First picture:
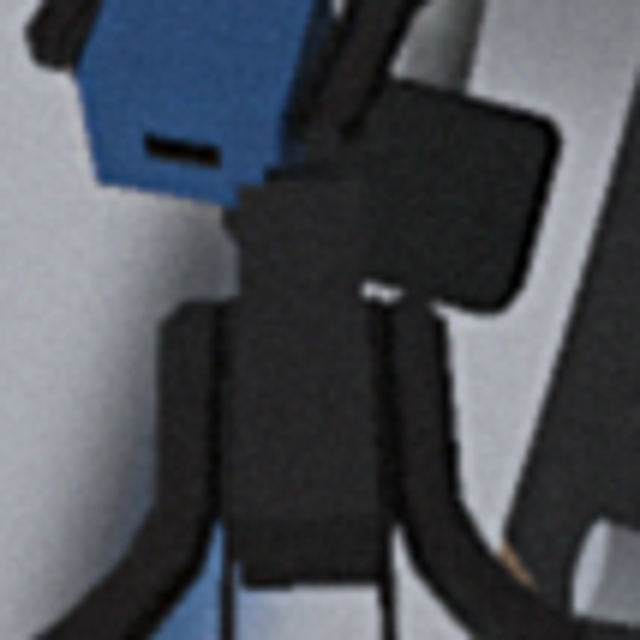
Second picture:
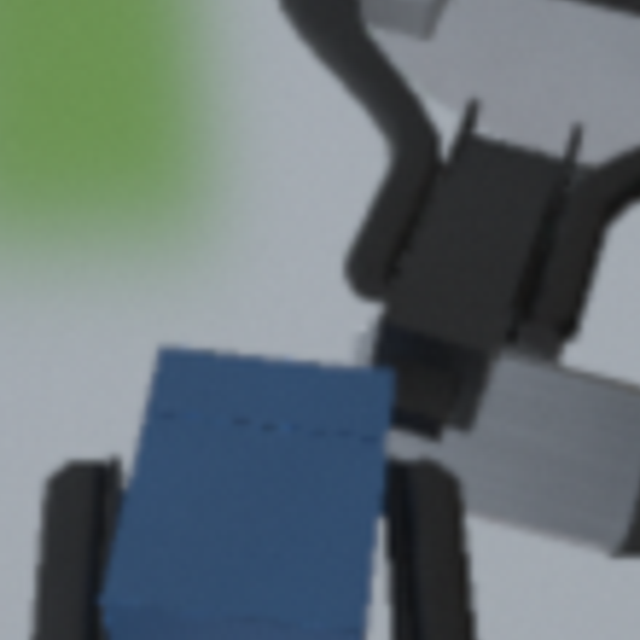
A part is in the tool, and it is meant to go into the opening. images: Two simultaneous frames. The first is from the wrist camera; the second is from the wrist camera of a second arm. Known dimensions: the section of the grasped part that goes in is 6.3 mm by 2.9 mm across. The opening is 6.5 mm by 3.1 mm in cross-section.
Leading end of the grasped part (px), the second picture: x=406, y=421
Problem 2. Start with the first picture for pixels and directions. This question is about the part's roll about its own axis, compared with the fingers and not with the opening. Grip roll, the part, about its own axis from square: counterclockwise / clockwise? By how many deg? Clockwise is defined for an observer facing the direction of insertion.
Can't tell exactly from this view: somewhere between 18 degrees clockwise and 11 degrees counterclockwise. I'd look again from closer, or from another side.
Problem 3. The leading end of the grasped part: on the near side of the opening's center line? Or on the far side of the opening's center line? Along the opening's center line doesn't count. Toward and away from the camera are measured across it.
Near side
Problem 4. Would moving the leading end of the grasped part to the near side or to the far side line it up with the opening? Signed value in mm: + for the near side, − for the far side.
-3
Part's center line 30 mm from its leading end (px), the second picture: x=487, y=231
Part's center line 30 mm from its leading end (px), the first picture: x=305, y=445
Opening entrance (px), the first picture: x=182, y=152
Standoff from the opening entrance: 1 mm
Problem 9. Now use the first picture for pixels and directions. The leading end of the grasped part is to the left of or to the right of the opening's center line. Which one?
Right
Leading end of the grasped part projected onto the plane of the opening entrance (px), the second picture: x=405, y=432
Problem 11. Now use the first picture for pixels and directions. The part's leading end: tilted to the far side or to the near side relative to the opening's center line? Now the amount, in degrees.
Far side, 14 degrees
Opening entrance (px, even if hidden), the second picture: x=274, y=412
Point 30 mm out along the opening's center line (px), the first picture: x=89, y=442
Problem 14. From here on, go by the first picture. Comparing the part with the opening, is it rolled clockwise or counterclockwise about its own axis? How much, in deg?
Hard to tell from this view: probably between 9 degrees clockwise and 20 degrees counterclockwise. I'd look again from closer, or from another side.
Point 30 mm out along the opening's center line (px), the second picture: x=312, y=164
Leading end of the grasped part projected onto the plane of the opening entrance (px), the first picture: x=301, y=166
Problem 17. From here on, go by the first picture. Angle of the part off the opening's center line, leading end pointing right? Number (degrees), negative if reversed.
-10
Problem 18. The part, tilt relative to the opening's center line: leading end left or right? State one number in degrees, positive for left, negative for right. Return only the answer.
+10
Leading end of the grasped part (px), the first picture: x=299, y=175
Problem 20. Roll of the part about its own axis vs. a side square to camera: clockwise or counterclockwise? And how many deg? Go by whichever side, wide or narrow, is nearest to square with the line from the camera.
Unclear from this view: probably between 22 degrees clockwise and 12 degrees counterclockwise. I'd look again from closer, or from another side.
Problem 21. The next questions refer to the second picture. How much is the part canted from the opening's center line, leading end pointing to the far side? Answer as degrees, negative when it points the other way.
-11
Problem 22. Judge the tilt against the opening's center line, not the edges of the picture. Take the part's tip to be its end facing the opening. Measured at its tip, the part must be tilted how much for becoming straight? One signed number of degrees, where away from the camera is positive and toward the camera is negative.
+11°
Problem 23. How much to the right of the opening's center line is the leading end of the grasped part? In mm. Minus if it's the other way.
+11
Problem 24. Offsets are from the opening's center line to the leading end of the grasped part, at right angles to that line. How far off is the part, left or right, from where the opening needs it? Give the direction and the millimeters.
11 mm right
